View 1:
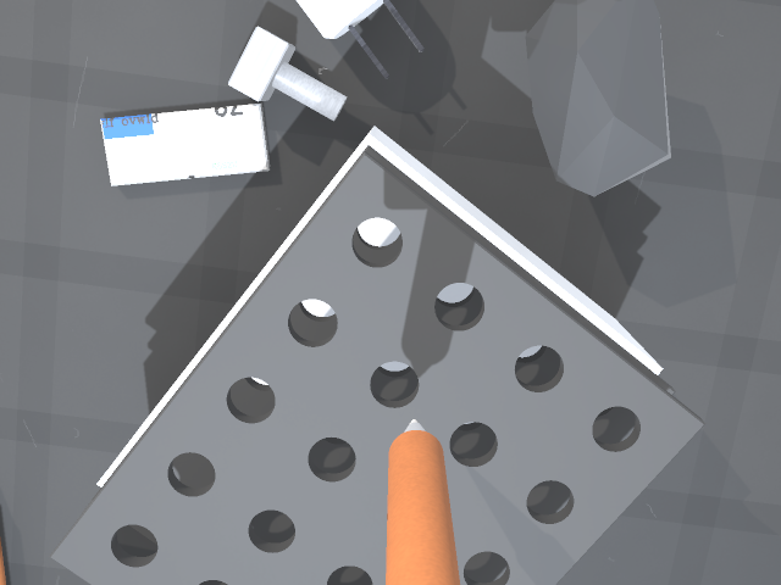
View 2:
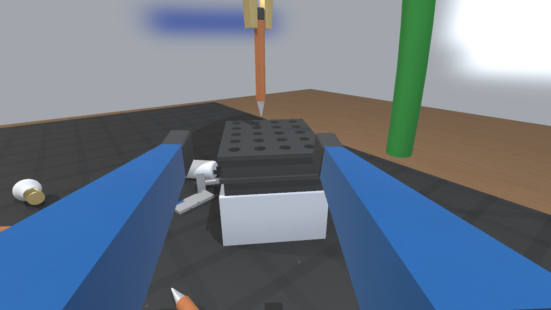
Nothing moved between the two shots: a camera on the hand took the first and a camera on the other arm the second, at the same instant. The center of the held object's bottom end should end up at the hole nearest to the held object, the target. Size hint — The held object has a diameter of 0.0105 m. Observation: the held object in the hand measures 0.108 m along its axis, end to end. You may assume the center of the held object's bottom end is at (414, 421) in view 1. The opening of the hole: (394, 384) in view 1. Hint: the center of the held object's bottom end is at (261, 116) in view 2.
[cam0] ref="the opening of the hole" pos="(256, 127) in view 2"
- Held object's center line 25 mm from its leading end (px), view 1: (417, 472)
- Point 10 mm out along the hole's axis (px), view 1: (394, 400)
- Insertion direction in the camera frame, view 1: [0.00, -0.22, 0.98]
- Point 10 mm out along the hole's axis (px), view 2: (256, 119)
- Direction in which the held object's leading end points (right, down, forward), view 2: [0.00, 0.93, 0.36]
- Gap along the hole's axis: 13.5 mm
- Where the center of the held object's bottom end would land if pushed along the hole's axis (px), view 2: (261, 127)
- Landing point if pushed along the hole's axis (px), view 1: (413, 399)
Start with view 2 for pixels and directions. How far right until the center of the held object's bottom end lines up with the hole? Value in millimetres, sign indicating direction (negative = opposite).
-5.4
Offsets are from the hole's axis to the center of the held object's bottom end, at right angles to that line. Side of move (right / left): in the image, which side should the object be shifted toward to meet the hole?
Left
